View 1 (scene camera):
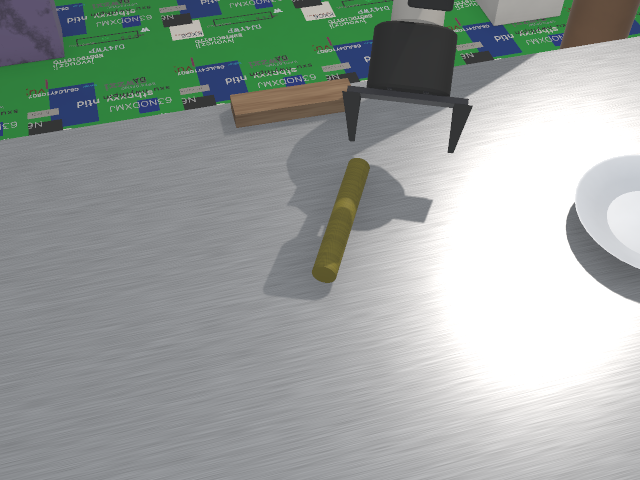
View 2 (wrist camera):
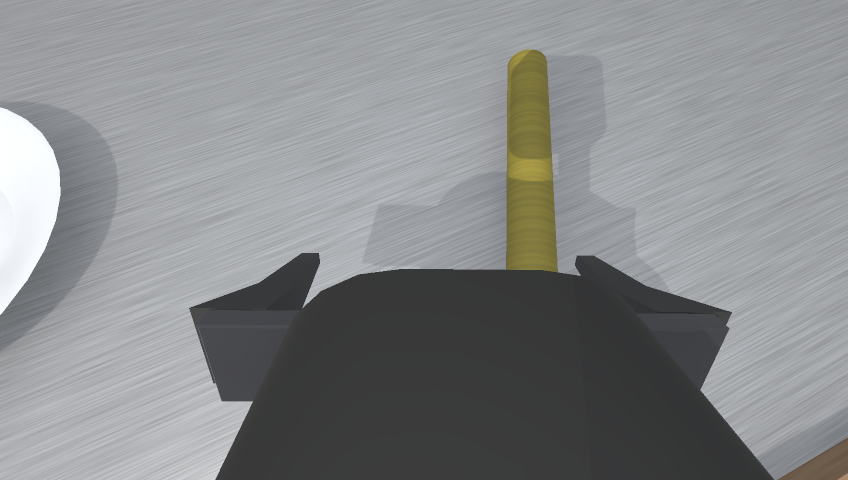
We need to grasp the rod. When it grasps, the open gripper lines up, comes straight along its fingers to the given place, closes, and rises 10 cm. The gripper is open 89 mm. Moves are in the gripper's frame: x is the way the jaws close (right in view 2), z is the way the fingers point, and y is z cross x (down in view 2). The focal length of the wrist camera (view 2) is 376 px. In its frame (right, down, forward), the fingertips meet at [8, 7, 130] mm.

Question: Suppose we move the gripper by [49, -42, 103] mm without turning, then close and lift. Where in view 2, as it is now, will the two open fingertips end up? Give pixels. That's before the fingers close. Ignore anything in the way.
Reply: [448, 99] and [610, 101]

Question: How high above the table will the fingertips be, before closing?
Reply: 15 mm

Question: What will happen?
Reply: It's held firmly, and lifts cleanly.
